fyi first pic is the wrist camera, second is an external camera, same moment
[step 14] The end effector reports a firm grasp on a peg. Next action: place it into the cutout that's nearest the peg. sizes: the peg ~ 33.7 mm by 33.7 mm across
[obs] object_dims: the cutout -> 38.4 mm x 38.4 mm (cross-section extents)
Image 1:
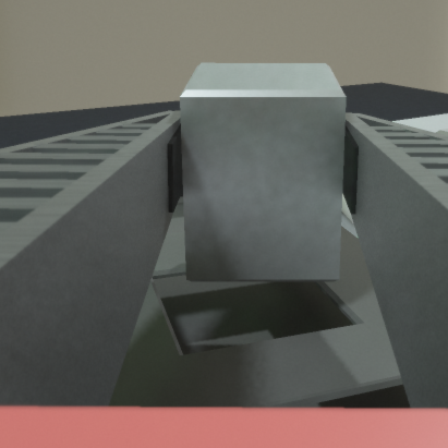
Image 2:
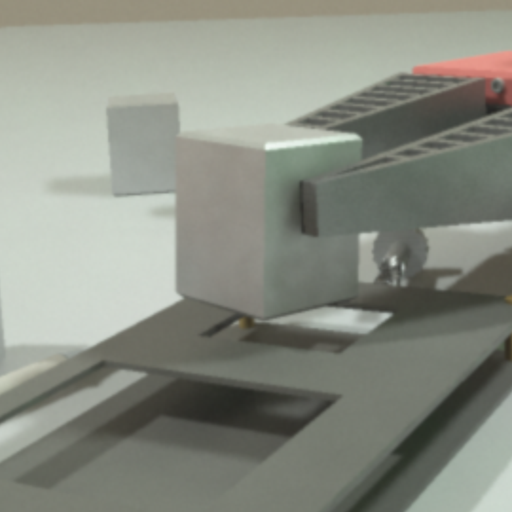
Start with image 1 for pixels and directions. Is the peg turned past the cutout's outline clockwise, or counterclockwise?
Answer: clockwise
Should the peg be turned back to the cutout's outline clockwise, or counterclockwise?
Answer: counterclockwise
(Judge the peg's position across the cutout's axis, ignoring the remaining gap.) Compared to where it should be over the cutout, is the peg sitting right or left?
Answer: right
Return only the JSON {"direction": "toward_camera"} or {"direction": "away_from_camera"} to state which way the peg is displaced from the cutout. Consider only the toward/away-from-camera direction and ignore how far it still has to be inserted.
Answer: {"direction": "away_from_camera"}
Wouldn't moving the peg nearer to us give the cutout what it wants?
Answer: Yes
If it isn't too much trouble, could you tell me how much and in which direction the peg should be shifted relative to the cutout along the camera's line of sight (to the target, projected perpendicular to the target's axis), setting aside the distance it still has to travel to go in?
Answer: 9.0 mm toward the camera
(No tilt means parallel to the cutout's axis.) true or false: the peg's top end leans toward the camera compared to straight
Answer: true
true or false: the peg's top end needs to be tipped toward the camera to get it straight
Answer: false
